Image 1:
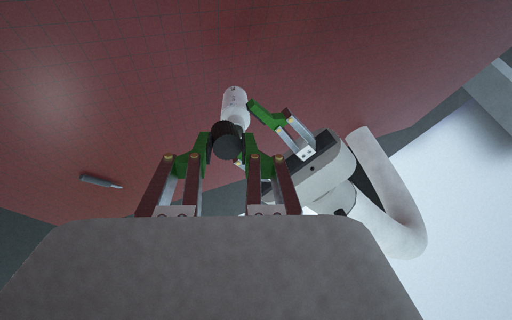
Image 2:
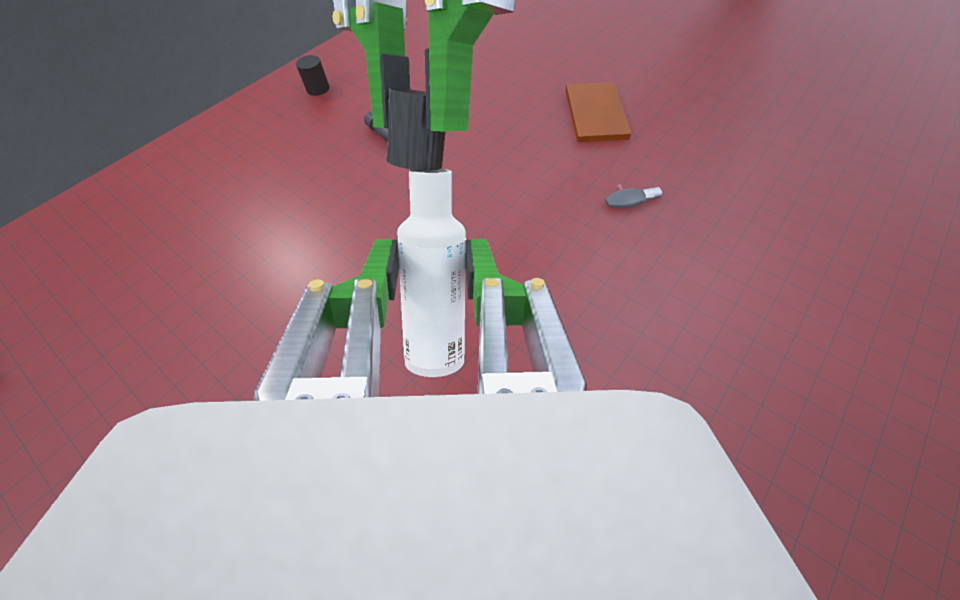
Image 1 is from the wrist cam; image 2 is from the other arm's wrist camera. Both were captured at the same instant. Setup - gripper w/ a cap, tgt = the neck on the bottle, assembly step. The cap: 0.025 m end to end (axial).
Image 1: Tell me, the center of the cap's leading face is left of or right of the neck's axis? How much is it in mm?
9 mm left
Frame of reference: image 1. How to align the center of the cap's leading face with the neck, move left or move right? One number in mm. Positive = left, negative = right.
-9
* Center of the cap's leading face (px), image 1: (224, 132)
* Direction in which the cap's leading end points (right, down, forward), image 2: [-0.14, 0.87, 0.47]
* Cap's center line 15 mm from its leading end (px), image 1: (226, 141)
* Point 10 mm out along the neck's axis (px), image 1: (235, 137)
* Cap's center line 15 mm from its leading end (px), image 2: (417, 122)
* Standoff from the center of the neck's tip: 2 mm
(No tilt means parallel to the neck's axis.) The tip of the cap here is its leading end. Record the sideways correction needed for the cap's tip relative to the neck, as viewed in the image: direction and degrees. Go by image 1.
Right, 8°
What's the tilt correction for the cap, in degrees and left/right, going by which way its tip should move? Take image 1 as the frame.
8° right
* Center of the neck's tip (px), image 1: (235, 131)
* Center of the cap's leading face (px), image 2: (414, 163)
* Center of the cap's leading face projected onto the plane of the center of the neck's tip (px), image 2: (414, 168)
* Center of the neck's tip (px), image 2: (430, 170)
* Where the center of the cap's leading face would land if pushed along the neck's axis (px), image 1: (224, 131)
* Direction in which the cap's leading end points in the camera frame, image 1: [-0.22, -0.54, 0.81]
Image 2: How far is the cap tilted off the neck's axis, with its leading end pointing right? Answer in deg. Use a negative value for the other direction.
-6
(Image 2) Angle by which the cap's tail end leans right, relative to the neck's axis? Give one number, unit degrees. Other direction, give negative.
6
